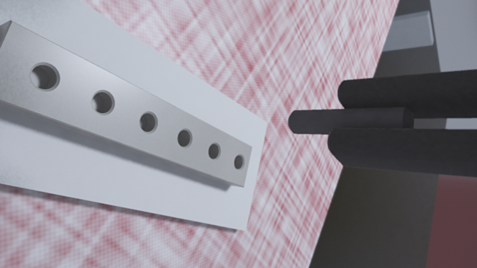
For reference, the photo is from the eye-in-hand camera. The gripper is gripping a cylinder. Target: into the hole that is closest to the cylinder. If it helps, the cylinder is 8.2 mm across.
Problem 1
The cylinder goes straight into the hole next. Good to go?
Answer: Yes. It's lined up and straight, so guide it straight in.
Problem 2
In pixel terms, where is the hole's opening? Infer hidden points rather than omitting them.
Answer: (148, 122)
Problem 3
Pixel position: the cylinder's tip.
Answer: (291, 122)
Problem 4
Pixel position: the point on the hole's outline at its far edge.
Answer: (156, 122)
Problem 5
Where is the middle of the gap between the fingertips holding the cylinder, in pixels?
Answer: (341, 123)
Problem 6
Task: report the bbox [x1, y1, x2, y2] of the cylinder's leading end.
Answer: [287, 114, 295, 129]
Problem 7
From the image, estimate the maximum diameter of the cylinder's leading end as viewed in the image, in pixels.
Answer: 15 px
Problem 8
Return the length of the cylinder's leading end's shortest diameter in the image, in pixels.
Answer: 8 px
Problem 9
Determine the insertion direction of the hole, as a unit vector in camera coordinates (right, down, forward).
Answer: [-0.77, 0.00, 0.63]
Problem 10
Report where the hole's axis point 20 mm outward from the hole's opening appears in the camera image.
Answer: (176, 122)
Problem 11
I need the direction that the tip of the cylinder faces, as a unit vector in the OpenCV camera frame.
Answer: [-0.78, 0.00, 0.63]
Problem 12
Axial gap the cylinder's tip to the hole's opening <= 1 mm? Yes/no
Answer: No
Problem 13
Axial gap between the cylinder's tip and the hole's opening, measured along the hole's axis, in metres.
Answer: 0.079 m
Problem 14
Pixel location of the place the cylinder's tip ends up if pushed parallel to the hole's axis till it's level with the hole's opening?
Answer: (148, 122)
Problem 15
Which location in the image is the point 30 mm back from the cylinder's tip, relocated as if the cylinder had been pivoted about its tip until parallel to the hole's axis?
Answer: (384, 121)
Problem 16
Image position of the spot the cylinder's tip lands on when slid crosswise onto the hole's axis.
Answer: (291, 122)
